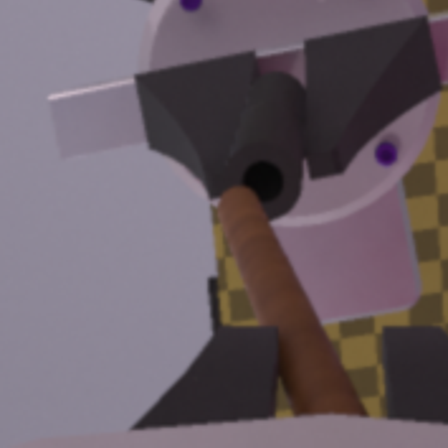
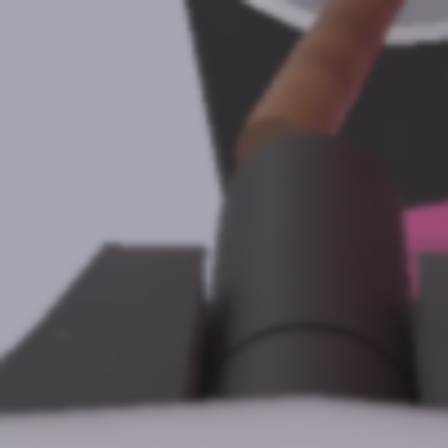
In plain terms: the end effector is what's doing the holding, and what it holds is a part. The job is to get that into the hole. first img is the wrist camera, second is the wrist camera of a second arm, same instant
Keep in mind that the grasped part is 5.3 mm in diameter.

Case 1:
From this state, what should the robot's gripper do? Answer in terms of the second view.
Swing the part's back end 12.4° to the left and 2.1° away from the viewer, pivoting on its leading end. Shift the part 2 mm to the right and 1 mm toward the viewer. Then guide it straight in.
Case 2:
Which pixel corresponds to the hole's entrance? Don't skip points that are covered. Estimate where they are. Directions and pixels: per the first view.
(262, 181)
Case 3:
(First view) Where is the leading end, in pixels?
(238, 208)
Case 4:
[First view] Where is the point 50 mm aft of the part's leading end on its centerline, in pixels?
(327, 409)
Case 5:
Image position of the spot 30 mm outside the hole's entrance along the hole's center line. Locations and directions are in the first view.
(247, 268)
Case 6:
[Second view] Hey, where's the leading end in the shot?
(276, 157)
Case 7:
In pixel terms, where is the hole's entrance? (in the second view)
(311, 225)
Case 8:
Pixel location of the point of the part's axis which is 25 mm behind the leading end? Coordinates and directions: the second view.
(356, 19)
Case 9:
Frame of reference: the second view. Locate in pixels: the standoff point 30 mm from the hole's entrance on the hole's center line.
(315, 45)
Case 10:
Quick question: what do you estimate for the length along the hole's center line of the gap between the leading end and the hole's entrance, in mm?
11 mm
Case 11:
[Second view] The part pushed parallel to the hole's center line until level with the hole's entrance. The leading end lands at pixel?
(270, 236)
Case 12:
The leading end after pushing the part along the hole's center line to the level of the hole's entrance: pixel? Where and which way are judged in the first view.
(244, 180)
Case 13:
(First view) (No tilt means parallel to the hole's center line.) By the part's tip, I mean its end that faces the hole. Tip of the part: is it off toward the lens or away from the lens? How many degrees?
Away from the lens, 3.5°
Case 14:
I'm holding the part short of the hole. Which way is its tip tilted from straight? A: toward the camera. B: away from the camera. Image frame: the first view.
B
